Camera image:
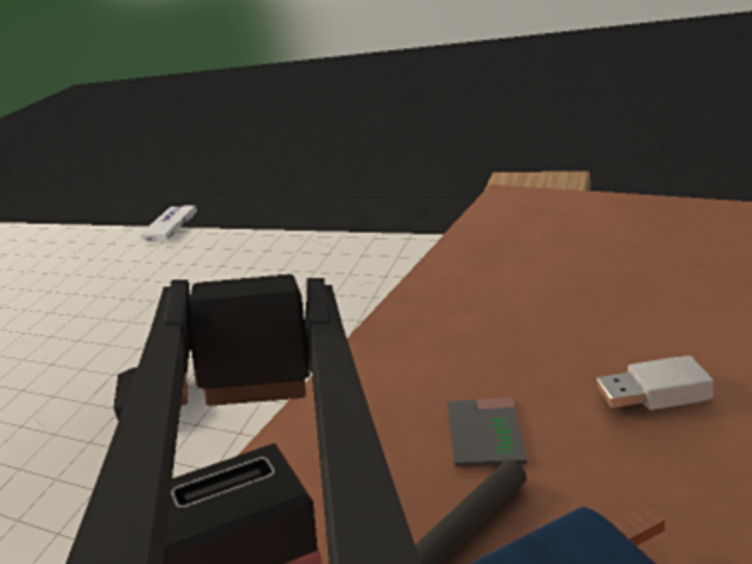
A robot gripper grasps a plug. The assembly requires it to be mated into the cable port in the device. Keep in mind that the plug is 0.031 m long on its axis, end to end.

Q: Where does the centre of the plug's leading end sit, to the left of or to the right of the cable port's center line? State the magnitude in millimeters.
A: 11 mm right

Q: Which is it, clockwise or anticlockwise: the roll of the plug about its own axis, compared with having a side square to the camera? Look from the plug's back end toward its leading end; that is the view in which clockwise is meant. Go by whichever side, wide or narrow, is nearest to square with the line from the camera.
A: Clockwise

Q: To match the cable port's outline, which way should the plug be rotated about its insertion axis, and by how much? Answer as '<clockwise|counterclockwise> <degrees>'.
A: counterclockwise 22

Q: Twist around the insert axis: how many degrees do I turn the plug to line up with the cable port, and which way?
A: 22°, counterclockwise
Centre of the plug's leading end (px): (256, 395)
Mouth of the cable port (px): (223, 481)
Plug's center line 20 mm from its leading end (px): (247, 326)
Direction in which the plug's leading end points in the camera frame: [0.10, 0.95, 0.29]
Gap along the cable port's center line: 24 mm
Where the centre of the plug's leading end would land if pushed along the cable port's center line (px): (264, 472)
